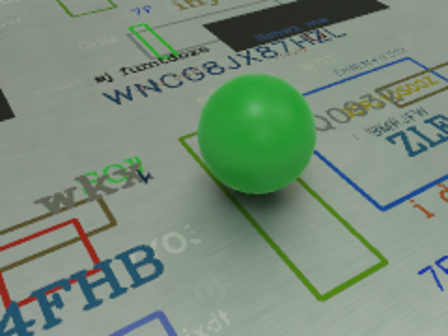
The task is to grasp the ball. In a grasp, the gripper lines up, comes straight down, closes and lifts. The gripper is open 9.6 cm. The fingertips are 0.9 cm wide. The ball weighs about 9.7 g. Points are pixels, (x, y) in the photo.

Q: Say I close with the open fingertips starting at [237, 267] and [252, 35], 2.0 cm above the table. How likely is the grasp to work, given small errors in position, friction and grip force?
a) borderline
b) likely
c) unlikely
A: a
